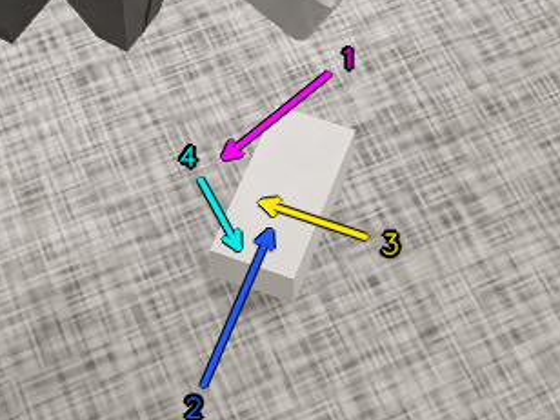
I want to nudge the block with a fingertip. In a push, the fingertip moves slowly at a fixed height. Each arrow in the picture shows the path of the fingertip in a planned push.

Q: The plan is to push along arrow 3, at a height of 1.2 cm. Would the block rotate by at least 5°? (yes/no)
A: yes
